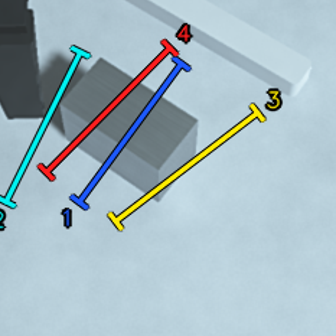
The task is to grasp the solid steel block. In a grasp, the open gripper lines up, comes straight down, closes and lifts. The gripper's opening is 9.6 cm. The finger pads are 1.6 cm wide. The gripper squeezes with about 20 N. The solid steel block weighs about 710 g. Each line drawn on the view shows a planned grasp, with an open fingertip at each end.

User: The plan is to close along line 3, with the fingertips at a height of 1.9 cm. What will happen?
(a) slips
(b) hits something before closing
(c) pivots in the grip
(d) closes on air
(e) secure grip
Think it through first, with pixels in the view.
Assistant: Open fingertips: (115, 221) and (257, 112)
Way in: clear.
The fingers overlap it by 2.4 cm from their tips.
They meet a corner or a slope.
That's too steep for friction to hold.
Answer: a
